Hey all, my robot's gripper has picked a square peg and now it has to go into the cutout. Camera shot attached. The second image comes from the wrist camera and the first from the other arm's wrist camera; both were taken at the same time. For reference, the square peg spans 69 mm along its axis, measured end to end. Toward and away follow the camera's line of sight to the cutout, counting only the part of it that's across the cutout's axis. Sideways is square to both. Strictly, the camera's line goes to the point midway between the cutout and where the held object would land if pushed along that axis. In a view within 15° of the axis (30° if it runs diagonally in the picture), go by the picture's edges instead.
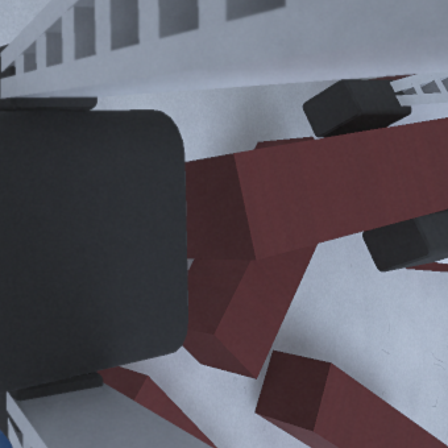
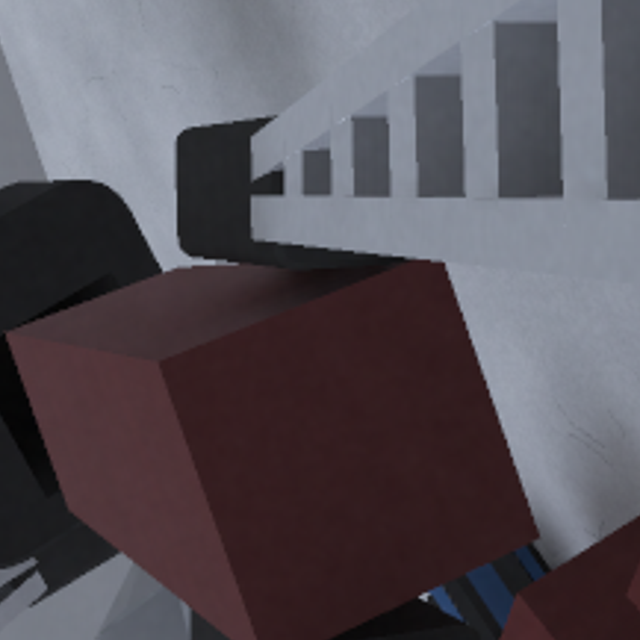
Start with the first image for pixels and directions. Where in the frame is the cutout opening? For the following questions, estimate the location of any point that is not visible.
[102, 238]

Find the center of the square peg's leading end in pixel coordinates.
[207, 209]

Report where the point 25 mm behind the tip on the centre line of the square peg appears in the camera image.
[296, 190]

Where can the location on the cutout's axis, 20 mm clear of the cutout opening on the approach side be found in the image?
[186, 227]

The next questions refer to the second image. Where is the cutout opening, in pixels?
[79, 383]

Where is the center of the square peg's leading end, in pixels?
[124, 386]

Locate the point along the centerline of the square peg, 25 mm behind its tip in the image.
[181, 403]

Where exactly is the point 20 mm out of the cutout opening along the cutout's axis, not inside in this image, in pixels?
[124, 405]

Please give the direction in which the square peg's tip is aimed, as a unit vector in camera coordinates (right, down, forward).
[-0.30, 0.07, 0.95]

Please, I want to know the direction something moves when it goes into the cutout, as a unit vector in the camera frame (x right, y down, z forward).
[-0.36, 0.01, 0.93]

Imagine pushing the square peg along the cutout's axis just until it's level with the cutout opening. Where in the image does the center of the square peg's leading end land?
[67, 361]

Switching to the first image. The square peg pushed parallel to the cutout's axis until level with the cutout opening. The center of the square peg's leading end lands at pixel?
[101, 220]

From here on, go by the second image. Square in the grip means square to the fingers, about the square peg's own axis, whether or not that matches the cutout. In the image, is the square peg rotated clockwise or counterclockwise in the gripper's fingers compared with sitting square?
counterclockwise

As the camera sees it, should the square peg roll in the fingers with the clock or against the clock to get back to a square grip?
with the clock

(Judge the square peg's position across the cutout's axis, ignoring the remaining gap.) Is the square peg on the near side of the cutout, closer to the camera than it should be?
Yes

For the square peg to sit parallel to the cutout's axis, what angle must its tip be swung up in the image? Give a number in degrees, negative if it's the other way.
1.5

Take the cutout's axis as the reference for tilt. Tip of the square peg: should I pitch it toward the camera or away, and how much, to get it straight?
Toward, 5.0°

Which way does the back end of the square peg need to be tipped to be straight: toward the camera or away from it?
The back end needs to be tipped away from the camera.

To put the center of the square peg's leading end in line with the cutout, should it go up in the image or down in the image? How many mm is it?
down, 1.8 mm

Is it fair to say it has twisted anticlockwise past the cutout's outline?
No

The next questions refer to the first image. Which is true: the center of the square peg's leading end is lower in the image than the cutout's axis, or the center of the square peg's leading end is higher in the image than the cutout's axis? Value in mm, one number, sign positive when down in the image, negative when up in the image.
-3.1

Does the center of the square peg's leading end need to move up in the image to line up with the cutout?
no
